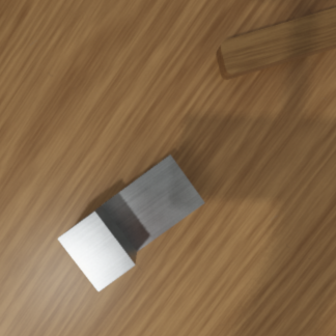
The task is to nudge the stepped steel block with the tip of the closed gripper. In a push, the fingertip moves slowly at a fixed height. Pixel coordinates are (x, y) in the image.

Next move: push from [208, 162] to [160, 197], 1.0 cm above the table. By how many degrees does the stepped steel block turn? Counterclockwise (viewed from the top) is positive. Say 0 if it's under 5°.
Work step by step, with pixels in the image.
In the image, it goes mostly left.
The center of mass is at [121, 227].
The push's line passes through the center of mass.
Pushing left, through the center of mass, slides it with almost no turn.
Answer: 0
